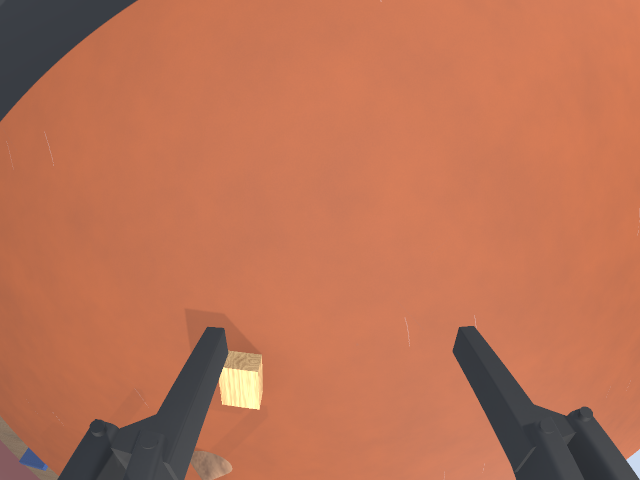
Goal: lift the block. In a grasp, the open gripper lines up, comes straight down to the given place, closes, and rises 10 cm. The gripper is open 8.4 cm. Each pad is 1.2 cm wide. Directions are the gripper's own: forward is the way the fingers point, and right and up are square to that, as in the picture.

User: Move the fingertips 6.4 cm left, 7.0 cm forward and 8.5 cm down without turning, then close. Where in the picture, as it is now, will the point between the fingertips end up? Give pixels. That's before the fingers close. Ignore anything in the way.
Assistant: (237, 377)

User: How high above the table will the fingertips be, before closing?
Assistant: 1.7 cm

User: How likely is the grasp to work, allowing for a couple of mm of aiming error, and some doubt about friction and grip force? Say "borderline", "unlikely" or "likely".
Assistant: borderline

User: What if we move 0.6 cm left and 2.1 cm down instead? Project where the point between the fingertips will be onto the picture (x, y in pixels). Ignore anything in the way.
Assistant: (327, 387)

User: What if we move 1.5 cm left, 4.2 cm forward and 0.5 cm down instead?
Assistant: (306, 297)
